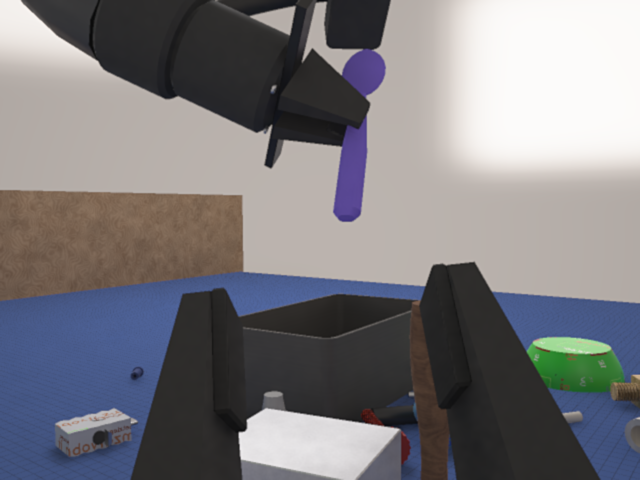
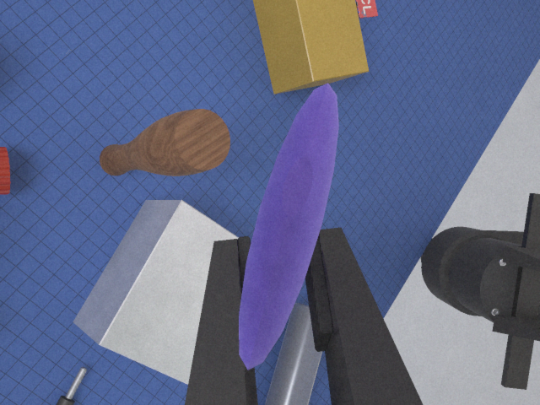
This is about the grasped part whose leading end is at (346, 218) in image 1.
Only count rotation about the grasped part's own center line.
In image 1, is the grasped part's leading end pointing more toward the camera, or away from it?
toward
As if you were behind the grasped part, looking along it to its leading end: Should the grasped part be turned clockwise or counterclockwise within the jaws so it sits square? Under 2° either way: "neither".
counterclockwise
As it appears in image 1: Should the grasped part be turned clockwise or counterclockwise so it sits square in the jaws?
clockwise
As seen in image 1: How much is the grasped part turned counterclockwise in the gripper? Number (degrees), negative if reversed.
22
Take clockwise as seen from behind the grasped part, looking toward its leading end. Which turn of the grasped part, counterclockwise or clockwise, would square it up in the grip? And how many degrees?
22° counterclockwise
